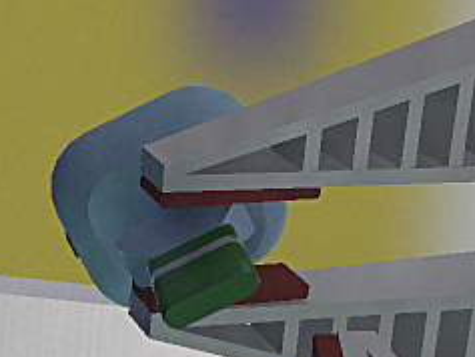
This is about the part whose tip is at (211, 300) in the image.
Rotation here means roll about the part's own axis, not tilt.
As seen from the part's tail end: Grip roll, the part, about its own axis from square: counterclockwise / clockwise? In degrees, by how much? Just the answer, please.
clockwise, 30°
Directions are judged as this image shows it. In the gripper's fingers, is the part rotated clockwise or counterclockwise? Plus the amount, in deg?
counterclockwise, 30°
